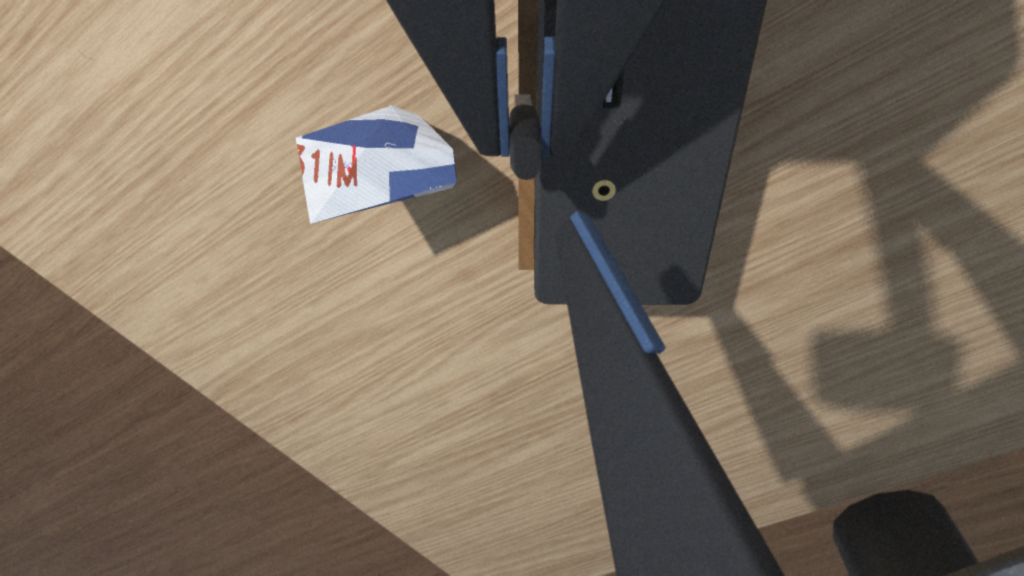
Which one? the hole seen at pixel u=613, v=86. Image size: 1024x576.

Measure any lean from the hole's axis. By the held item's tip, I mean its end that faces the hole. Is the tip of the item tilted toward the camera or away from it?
away
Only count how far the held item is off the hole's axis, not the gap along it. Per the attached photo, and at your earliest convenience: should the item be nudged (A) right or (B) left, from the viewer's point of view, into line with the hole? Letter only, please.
A
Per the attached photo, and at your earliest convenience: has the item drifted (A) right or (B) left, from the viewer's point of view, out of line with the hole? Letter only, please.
B
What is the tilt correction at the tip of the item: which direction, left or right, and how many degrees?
Right, 3°
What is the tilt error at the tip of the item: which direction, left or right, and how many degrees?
Left, 3°
